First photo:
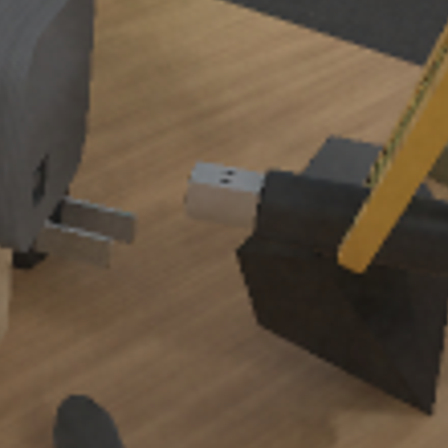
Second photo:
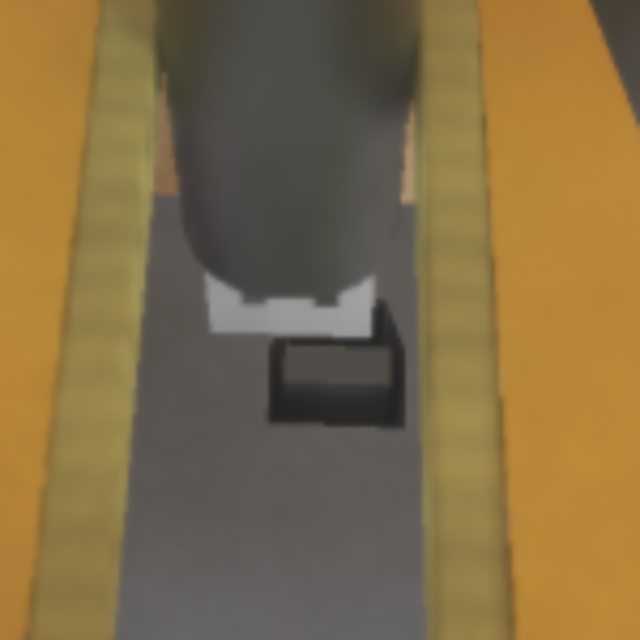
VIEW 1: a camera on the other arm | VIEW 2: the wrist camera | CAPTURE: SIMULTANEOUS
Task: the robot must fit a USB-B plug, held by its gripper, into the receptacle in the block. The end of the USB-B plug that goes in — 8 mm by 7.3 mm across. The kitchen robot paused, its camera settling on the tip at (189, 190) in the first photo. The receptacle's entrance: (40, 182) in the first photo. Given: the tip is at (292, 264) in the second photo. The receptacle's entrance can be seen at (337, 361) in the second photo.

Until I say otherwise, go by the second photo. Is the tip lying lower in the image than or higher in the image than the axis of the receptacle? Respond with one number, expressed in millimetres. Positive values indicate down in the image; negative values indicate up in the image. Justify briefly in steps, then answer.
Tip at (292, 264), receptacle at (337, 361)
Gap along the axis ≈ 24.7 mm
Pushed straight in, it lands at (290, 389)
Its miss has a component of 28.0 px down in the image
Scale that way ≈ 17.06 px/mm
Offset = 28.0 / 17.06 = 1.6 mm
So: +1.6
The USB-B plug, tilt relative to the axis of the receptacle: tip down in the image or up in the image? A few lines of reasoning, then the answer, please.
Tip at (292, 264)
30 mm back along its center line: (288, 18)
If it were straight, that would be at (295, 40)
The difference has a component of 21.9 px up in the image
At about 23.15 px/mm, that's 21.9 / 23.15 = 0.9 mm
Its back end leans asin(0.9 / 30) = 2° that way, so its tip points down in the image
So: down
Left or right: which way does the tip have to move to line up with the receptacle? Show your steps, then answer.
Tip at (292, 264), receptacle at (337, 361)
Gap along the axis ≈ 24.7 mm
Pushed straight in, it lands at (290, 389)
Its miss has a component of 47.4 px left
Scale that way ≈ 16.6 px/mm
Offset = 47.4 / 16.6 = 2.9 mm
So: right
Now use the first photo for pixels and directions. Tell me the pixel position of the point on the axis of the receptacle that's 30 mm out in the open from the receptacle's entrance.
(217, 212)
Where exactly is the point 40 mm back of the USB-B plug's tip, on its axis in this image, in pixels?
(429, 235)
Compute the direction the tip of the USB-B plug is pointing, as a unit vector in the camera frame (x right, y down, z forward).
[-0.95, -0.18, 0.26]
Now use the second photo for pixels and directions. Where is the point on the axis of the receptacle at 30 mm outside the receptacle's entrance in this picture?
(349, 198)
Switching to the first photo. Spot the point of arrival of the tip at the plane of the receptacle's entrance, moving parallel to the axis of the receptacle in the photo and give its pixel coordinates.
(45, 166)
